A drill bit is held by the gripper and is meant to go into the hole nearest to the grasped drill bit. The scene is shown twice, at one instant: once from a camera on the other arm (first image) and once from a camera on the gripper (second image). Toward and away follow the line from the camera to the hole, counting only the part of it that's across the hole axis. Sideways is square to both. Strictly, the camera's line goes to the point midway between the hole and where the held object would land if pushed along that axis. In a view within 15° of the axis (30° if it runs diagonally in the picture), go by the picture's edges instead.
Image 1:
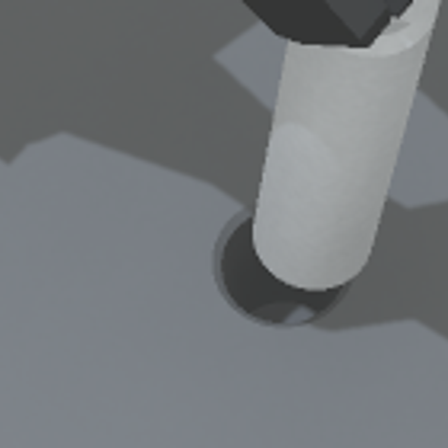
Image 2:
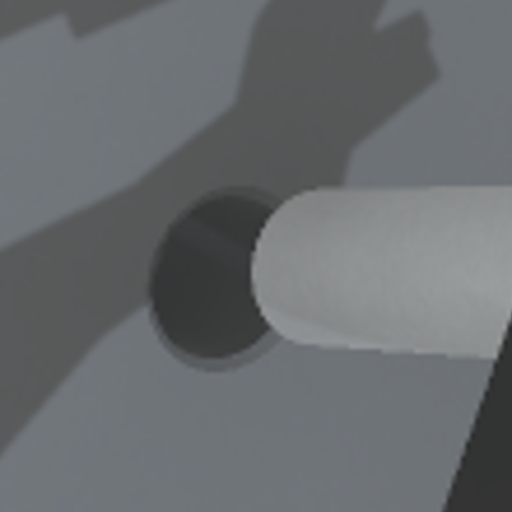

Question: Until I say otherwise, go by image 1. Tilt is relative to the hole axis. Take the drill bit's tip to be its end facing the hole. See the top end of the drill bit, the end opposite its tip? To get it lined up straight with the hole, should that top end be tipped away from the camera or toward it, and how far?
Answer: Toward the camera, 3 degrees.
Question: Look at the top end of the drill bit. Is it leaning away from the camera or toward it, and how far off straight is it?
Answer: Away from the camera, 3 degrees
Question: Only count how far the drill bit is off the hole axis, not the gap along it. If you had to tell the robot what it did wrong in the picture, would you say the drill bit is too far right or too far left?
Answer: I'd say it's too far right.
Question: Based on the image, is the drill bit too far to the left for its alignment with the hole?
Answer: No
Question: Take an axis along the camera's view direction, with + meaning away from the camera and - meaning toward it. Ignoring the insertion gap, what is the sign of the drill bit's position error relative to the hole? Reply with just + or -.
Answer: -
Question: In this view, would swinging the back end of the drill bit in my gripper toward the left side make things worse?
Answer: No
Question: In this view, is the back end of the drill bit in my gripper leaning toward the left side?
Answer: No
